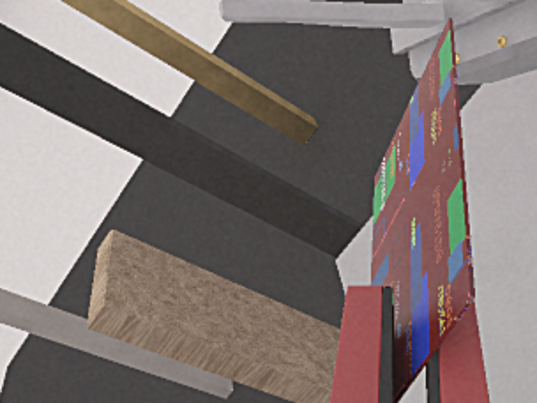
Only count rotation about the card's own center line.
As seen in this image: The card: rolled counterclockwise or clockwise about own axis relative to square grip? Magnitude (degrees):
clockwise, 21 degrees
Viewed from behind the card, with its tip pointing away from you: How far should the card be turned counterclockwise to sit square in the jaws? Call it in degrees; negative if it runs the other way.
21
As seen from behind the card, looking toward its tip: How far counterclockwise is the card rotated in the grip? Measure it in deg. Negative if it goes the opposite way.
-21
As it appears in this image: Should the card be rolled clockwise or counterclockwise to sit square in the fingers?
counterclockwise
